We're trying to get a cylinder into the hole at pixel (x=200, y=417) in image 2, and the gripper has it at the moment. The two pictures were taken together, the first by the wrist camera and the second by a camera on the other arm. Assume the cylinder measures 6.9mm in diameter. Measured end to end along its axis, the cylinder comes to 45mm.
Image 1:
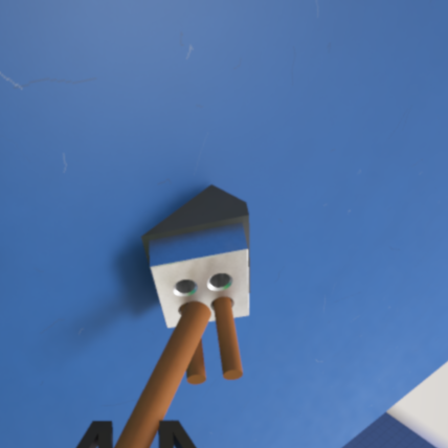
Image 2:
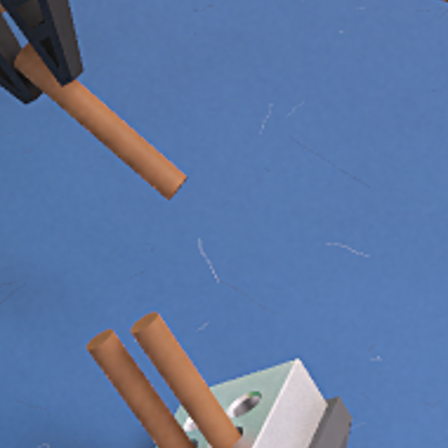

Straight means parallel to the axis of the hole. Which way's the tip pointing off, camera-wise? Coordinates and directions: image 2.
Toward the camera.
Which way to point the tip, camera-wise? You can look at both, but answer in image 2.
Away from the camera.
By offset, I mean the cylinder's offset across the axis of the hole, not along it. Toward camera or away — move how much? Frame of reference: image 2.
24 mm toward the camera.
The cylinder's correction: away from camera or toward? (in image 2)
Toward the camera.
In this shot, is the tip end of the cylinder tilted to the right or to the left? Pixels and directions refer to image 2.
It's tilted to the right.
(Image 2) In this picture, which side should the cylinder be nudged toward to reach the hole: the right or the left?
It should be nudged toward the left.
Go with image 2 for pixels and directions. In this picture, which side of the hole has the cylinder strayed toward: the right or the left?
It has strayed toward the right.
